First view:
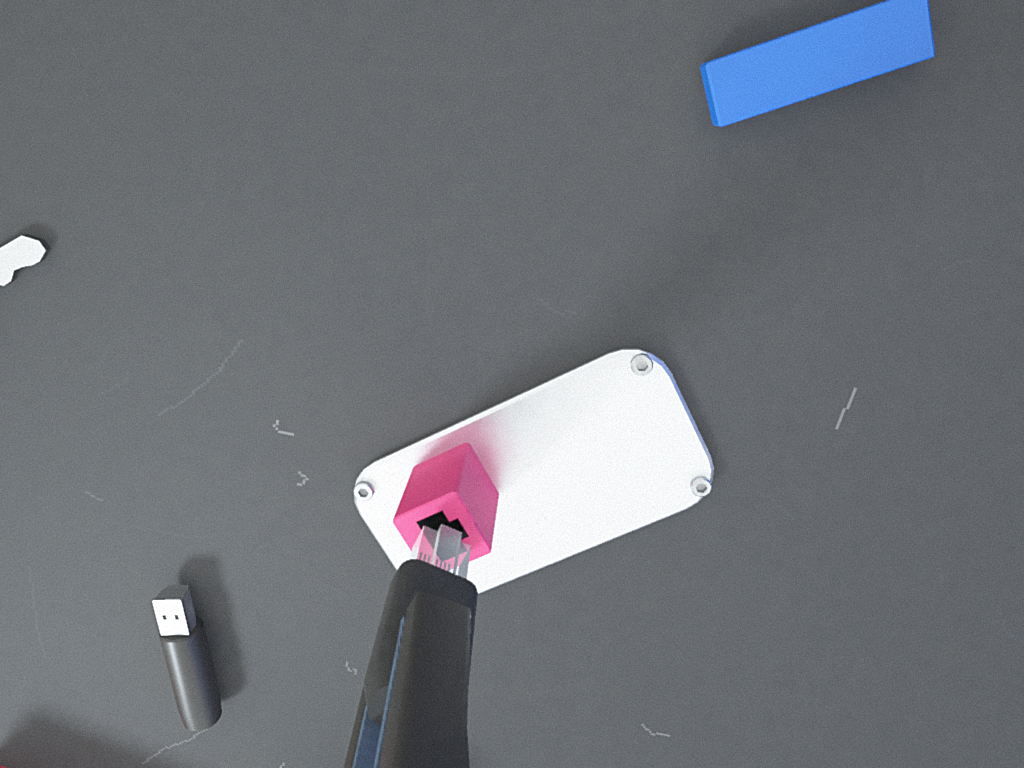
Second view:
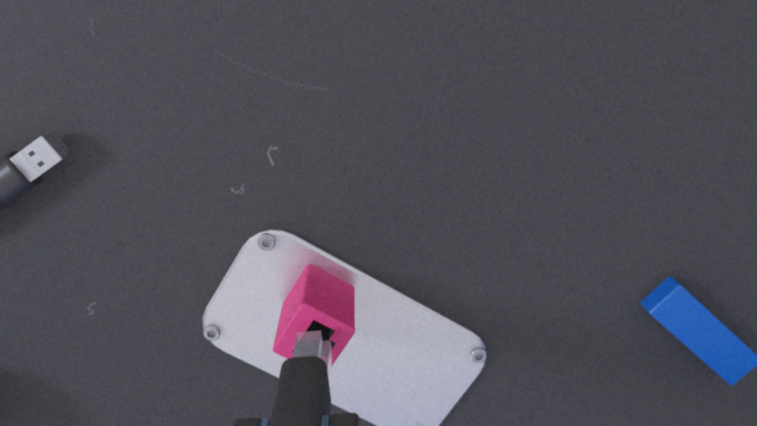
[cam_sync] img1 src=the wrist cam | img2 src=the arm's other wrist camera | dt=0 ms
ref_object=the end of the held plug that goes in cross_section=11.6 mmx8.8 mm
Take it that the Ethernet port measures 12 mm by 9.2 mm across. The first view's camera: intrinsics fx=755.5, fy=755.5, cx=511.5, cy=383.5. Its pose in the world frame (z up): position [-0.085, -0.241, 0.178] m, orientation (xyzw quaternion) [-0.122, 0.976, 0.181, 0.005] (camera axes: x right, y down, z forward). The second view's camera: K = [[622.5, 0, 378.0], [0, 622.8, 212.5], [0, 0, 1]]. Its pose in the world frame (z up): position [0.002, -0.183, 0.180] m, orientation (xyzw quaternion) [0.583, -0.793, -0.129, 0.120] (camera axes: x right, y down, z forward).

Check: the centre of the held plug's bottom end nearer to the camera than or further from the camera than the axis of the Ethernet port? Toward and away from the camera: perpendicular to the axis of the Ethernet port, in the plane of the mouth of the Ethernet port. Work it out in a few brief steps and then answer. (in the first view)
The first view: tip at (441, 546), Ethernet port at (441, 536)
The second view: tip at (311, 348), Ethernet port at (313, 341)
Let g be the gap along the axis, d the offset away from the first view's camera, and s the offset to the right in the first view
s ≈ 0.5 mm
In the first view it looks 2.0 mm out along the axis: 0.55 g + 0.84 d = 2.0
In the second view it looks -0.4 mm across the axis (right is positive): -0.92 d + 0.4 s = -0.4
Solving: g = 2.6 mm, d = 0.7 mm
Final answer: further
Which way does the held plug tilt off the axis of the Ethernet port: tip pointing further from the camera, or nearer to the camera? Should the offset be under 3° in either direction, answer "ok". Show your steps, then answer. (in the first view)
If it were straight, the held plug would be seen about 34° from end-on
It's seen about 36° from end-on
Its back end leans 36 - 34 = 2° further from the camera, so its tip points nearer to the camera
Final answer: ok
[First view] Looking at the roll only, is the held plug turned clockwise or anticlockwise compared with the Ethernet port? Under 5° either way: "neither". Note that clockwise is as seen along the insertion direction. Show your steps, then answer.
Across its tip, its midline runs from (418, 536) to (464, 555)
Matched to the Ethernet port, that would run from (429, 526) to (454, 564)
So it's rolled about 36° anticlockwise
Final answer: anticlockwise
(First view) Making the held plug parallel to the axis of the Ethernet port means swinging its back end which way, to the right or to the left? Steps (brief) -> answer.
Tip at (441, 546)
10 mm back along its center line: (436, 573)
If it were straight, that would be at (435, 571)
The difference has a component of 1.9 px to the right
At about 4.67 px/mm, that's 1.9 / 4.67 = 0.4 mm
Its back end leans asin(0.4 / 10) = 2° that way, so its tip points to the left
Final answer: left
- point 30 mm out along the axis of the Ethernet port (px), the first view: (420, 620)
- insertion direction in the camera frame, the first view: [0.05, -0.35, 0.93]
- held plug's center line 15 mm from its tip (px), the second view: (306, 383)
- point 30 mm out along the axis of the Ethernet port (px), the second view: (306, 410)
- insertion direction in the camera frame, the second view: [-0.04, -0.35, 0.94]
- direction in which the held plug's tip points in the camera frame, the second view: [-0.02, -0.39, 0.92]
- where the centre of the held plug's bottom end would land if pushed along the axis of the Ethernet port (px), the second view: (312, 343)
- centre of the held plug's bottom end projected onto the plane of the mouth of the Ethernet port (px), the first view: (443, 539)
